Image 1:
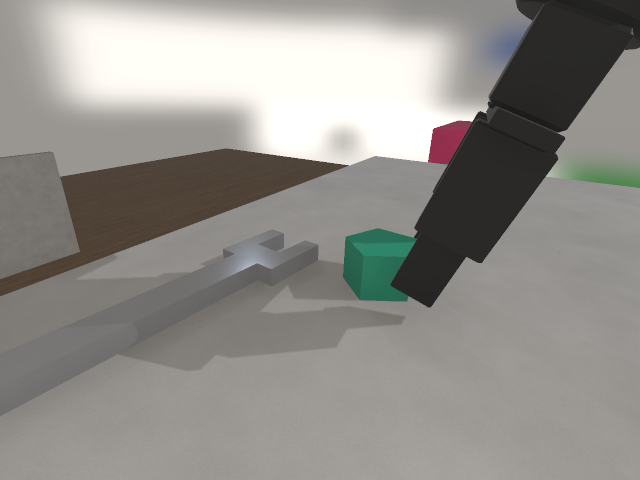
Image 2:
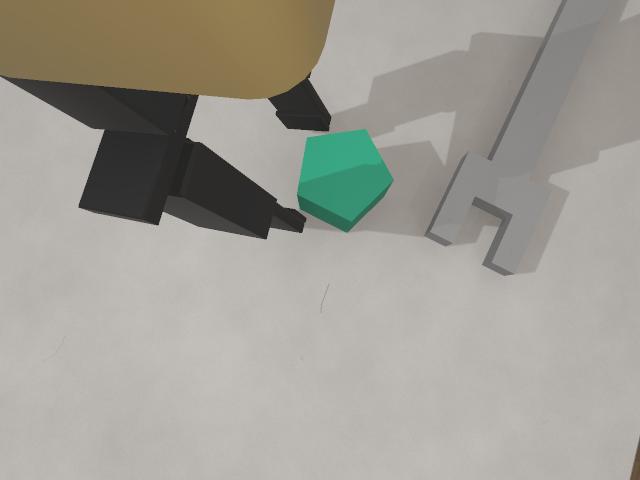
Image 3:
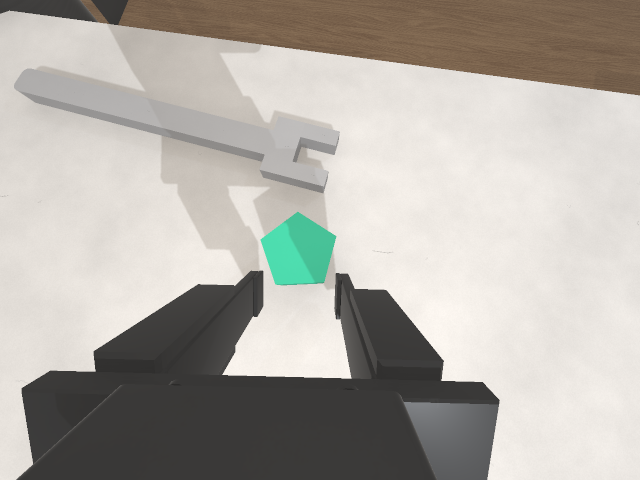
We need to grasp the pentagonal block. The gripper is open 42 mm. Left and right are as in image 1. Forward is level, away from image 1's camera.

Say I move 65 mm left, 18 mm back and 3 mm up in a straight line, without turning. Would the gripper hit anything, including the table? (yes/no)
yes
